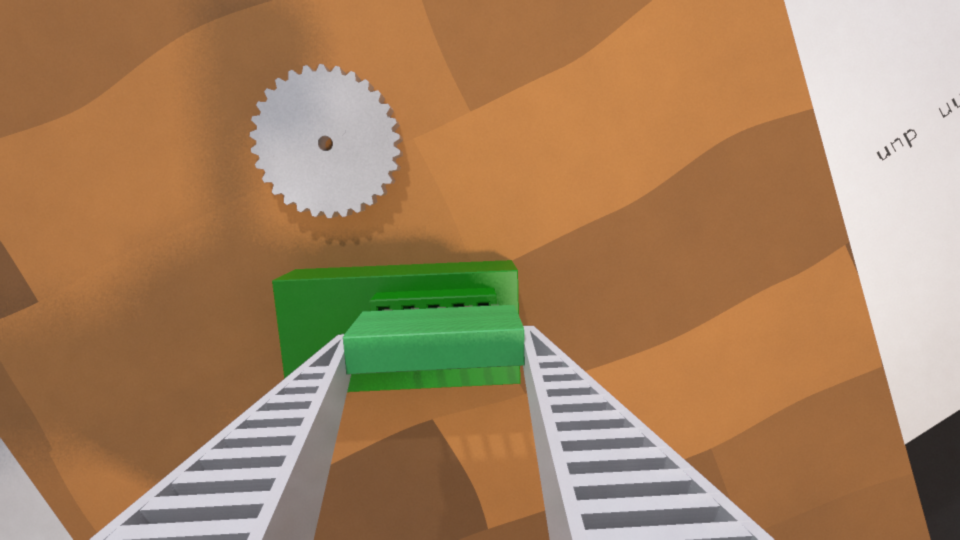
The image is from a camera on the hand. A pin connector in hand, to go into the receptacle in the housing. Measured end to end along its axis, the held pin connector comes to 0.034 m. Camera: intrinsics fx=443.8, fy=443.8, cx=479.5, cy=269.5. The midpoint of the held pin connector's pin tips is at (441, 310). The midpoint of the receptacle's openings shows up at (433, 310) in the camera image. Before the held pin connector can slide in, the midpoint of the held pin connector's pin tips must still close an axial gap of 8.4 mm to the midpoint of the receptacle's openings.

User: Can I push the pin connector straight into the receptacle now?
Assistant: No. Move the pin connector 2.5 mm to the left and 3.0 mm further from the camera. Then push it straight in.
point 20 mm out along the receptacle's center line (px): (428, 330)
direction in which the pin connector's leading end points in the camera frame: [-0.04, -0.19, 0.98]
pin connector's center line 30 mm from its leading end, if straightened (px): (435, 345)
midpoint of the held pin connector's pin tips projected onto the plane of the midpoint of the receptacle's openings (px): (443, 303)
